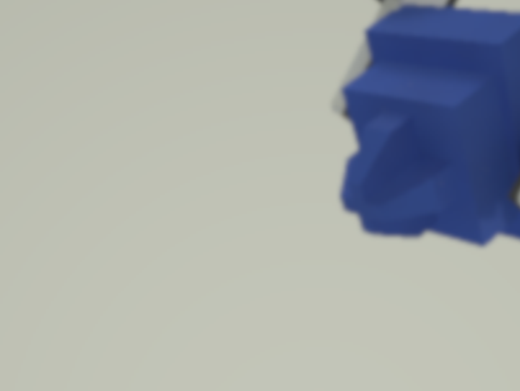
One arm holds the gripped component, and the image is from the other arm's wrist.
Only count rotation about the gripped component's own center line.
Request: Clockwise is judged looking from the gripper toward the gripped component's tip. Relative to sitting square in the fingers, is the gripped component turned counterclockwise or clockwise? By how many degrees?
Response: clockwise, 15°

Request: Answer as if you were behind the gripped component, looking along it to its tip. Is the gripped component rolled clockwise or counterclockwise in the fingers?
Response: clockwise

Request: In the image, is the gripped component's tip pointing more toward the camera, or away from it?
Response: toward

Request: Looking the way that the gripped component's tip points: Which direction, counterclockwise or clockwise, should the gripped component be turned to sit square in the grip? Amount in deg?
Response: counterclockwise, 15°
